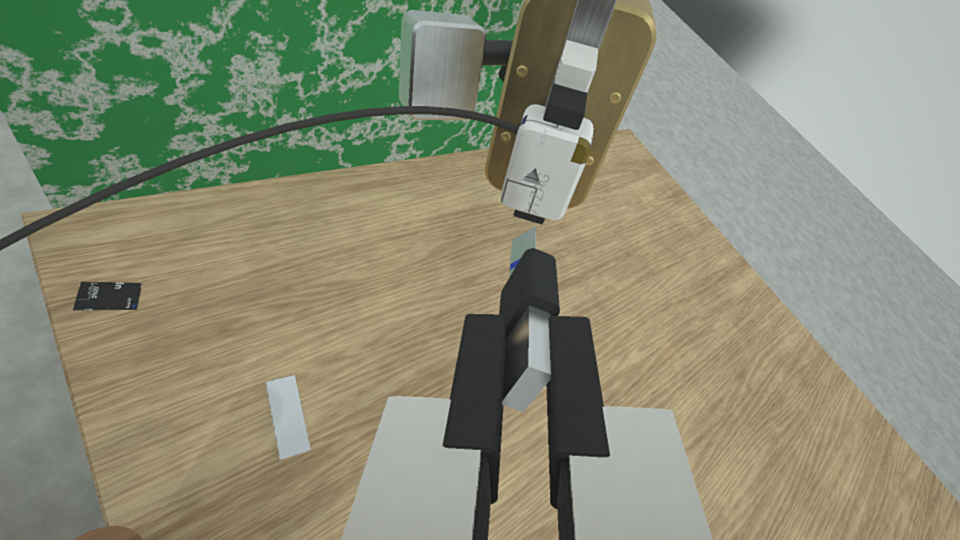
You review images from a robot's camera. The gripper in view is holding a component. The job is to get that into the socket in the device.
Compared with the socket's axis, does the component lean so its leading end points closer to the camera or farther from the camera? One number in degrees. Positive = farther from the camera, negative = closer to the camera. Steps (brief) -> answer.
Leading end at x=528, y=238
30 mm back along its center line: x=526, y=317
If it were straight, that would be at x=506, y=331
The difference has a component of 16.4 px closer to the camera
At about 3.12 px/mm, that's 16.4 / 3.12 = 5.3 mm
Its rear end leans asin(5.3 / 30) = 10° that way, so its leading end points farther from the camera
Answer: 10
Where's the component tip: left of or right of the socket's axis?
Right
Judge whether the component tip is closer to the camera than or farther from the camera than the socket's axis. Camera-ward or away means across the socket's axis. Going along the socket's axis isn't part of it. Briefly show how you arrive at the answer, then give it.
Leading end at x=528, y=238, socket at x=532, y=178
Gap along the axis ≈ 68.9 mm
Pushed straight in, it lands at x=556, y=117
Its miss has a component of 64.3 px closer to the camera
Scale that way ≈ 2.37 px/mm
Offset = 64.3 / 2.37 = 27.1 mm
Answer: Closer
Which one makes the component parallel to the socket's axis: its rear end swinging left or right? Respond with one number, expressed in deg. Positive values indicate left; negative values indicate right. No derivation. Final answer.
6
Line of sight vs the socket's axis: 33°
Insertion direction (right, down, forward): [0.23, -0.68, 0.69]
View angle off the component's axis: 31°
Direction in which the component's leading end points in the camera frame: [0.10, -0.58, 0.81]
